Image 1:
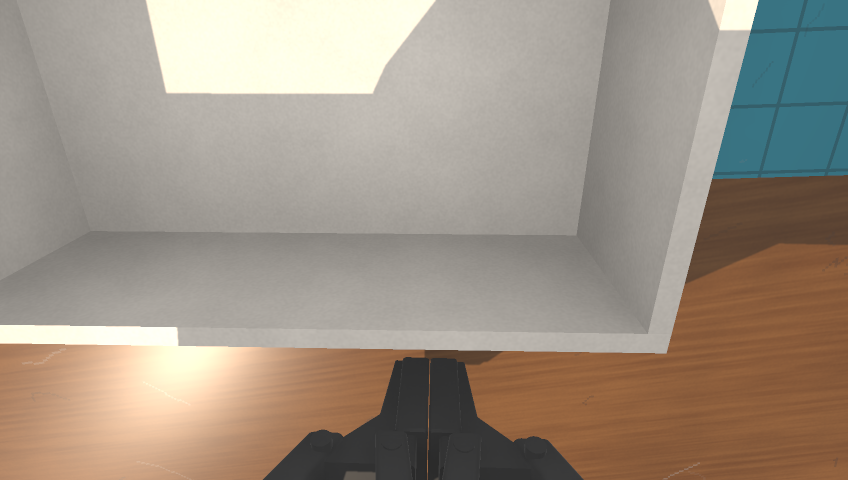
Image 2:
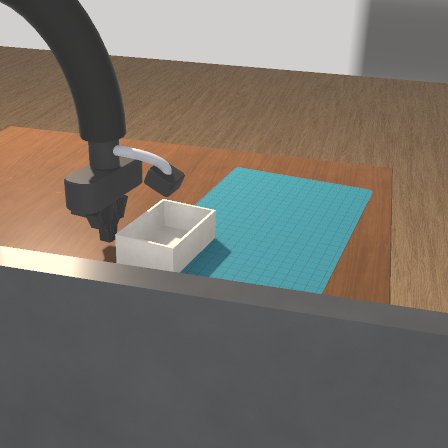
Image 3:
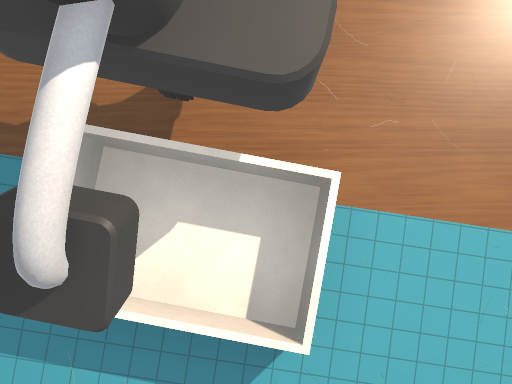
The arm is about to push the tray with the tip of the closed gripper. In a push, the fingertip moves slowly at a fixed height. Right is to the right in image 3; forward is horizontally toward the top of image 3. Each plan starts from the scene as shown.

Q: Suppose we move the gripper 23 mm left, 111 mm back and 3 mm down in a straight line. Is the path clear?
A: No

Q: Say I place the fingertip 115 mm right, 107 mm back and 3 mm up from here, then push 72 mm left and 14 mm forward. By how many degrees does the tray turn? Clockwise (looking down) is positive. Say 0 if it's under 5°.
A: 0

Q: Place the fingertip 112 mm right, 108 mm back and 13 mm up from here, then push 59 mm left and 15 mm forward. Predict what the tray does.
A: It slides along with almost no turn.
